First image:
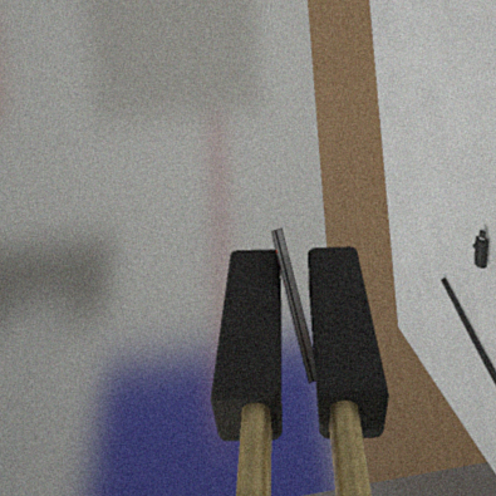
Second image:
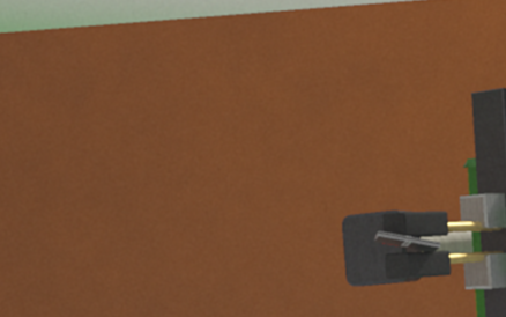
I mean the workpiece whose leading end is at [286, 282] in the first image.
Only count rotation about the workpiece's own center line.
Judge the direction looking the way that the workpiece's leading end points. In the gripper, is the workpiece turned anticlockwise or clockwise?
anticlockwise
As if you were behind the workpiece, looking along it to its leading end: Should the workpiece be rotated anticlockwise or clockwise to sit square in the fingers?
clockwise
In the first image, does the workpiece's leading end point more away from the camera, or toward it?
away
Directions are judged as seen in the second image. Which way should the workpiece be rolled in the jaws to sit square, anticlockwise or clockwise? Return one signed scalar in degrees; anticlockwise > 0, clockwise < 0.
14
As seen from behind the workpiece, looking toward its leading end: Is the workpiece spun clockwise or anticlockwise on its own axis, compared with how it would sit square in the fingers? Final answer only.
anticlockwise
